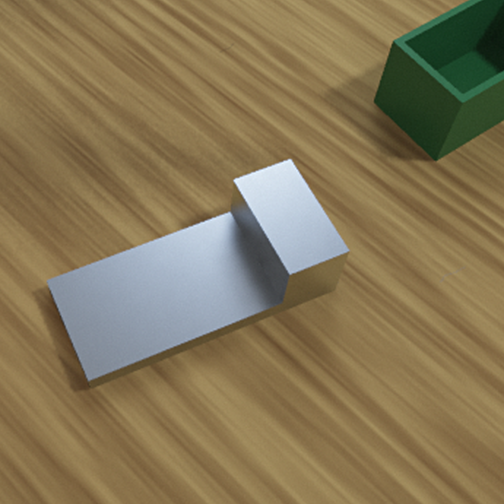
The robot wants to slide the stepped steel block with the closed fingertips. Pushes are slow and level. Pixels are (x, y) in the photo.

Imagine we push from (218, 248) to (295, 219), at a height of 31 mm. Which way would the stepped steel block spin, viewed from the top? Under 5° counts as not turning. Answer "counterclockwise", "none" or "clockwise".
none
